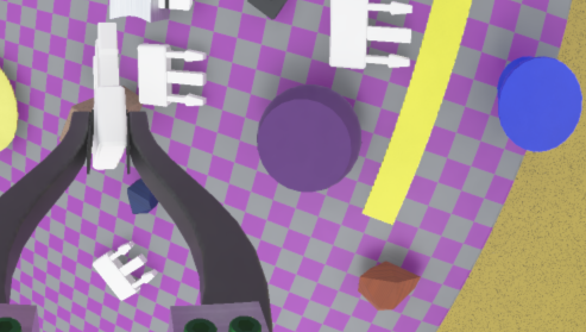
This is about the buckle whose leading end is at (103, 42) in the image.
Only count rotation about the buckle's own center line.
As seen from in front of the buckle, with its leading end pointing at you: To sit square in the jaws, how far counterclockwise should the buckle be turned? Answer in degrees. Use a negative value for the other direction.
-6
